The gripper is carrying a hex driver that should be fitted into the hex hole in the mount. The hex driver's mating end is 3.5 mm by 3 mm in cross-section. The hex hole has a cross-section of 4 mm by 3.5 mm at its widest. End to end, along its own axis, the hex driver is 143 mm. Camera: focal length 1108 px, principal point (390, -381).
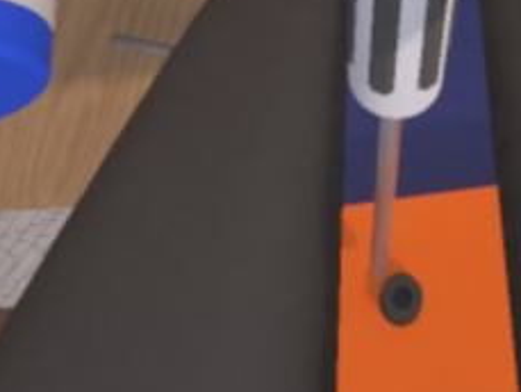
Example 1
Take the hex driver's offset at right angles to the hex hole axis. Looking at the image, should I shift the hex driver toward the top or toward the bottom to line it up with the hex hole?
Shift it toward the bottom of the image.

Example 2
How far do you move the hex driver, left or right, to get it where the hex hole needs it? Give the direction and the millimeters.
5 mm right

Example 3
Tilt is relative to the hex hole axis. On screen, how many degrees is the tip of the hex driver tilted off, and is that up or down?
11°, down

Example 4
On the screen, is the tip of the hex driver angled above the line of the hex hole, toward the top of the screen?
No
